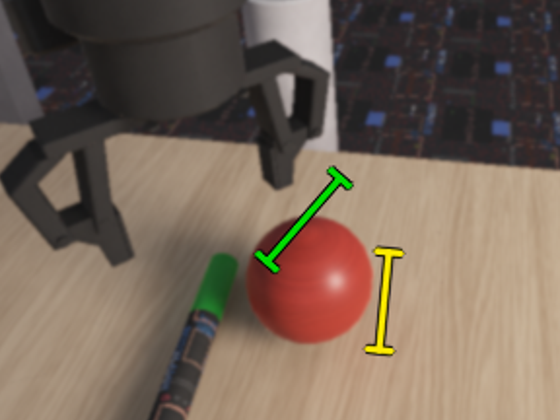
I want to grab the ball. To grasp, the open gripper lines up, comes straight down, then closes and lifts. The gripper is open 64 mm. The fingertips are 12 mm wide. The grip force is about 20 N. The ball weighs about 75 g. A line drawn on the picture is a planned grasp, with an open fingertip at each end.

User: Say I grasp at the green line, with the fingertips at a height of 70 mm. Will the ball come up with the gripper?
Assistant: No.
